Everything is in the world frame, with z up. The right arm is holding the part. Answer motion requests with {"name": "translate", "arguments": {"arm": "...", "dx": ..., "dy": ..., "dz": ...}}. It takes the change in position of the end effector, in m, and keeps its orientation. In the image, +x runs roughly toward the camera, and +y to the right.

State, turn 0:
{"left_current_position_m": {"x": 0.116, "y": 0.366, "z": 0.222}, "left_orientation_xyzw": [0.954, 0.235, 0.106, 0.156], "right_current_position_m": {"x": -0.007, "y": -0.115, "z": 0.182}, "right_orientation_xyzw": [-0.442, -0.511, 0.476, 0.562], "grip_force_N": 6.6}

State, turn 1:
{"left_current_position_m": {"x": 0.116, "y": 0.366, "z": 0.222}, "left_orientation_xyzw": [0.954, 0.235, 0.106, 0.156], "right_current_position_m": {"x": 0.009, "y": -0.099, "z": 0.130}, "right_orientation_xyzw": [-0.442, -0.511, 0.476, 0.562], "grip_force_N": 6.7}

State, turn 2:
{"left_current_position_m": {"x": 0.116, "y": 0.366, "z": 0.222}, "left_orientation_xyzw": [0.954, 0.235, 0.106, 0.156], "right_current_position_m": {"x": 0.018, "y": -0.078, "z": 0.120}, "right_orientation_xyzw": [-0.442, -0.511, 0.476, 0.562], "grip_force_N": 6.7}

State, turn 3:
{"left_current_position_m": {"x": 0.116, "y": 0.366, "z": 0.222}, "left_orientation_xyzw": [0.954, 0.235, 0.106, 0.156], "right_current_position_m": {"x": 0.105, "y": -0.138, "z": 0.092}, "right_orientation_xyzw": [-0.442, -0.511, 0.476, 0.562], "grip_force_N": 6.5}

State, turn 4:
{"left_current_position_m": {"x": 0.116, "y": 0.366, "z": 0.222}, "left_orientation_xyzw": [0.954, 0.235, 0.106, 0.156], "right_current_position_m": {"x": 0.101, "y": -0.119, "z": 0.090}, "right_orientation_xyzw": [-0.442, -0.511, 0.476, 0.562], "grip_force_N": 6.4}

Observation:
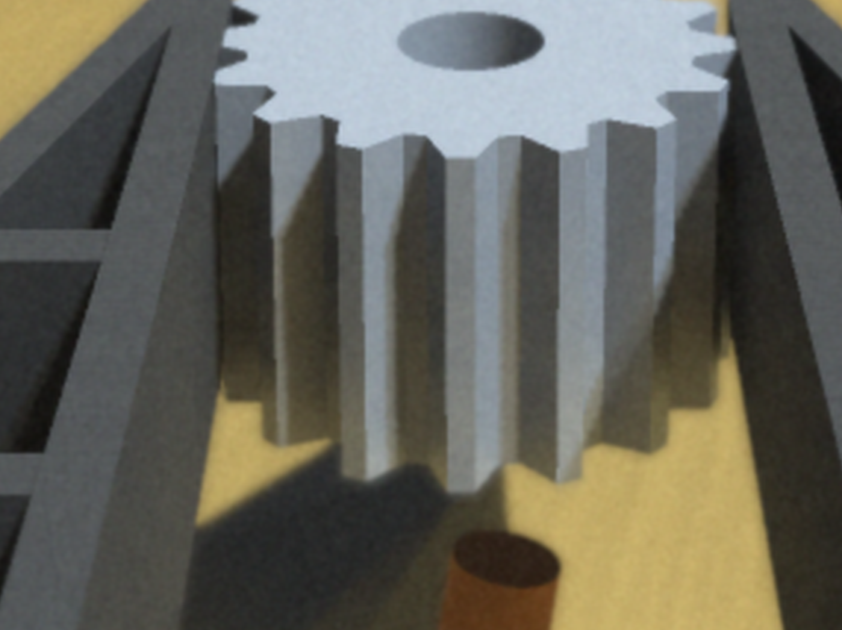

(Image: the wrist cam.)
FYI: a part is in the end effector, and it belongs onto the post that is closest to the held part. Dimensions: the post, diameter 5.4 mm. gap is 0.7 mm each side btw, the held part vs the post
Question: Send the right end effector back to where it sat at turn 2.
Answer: {"name": "translate", "arguments": {"arm": "right", "dx": -0.083, "dy": 0.041, "dz": 0.030}}
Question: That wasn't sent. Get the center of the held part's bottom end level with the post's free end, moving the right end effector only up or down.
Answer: {"name": "translate", "arguments": {"arm": "right", "dx": 0.000, "dy": 0.000, "dz": -0.009}}
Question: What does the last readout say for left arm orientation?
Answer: [0.954, 0.235, 0.106, 0.156]
